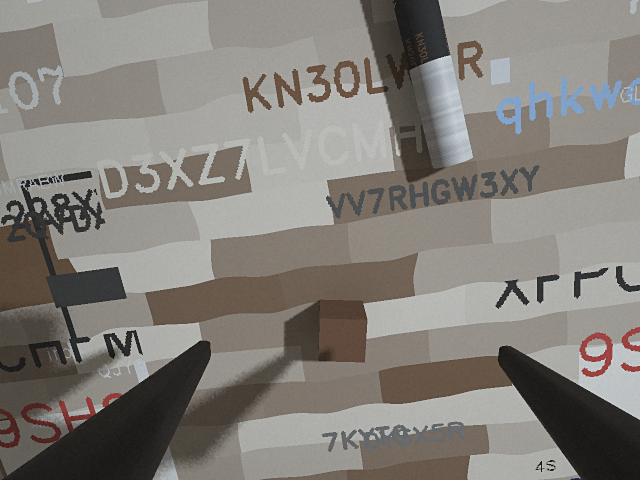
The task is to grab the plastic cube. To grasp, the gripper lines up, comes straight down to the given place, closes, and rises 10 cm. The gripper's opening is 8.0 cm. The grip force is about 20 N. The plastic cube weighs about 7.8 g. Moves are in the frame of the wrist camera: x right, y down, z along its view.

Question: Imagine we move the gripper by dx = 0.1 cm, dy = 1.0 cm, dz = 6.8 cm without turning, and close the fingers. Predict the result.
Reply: It's held firmly, and lifts cleanly.

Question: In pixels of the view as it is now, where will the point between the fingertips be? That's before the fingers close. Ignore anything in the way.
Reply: (342, 331)

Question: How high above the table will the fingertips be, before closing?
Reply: 1.3 cm
